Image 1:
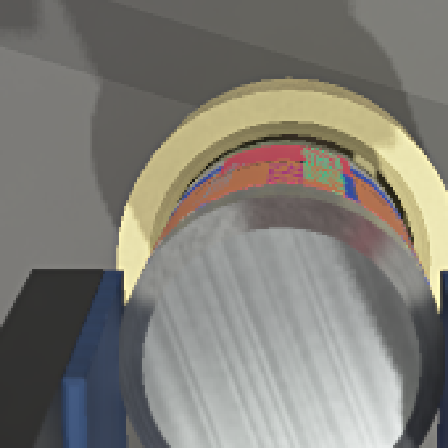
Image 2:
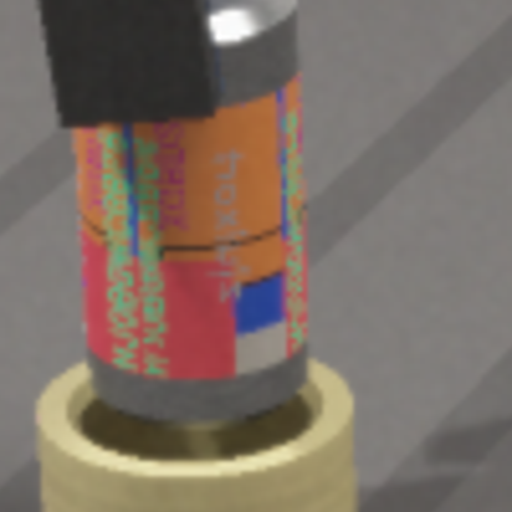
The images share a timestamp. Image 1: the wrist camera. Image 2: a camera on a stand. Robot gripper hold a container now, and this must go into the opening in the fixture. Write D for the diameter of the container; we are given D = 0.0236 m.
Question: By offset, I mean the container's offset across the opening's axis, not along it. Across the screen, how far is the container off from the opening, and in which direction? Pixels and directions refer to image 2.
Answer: 1 mm to the right

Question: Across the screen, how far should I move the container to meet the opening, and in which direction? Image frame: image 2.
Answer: 1 mm to the left

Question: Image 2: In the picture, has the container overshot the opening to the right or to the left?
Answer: It has overshot to the right.
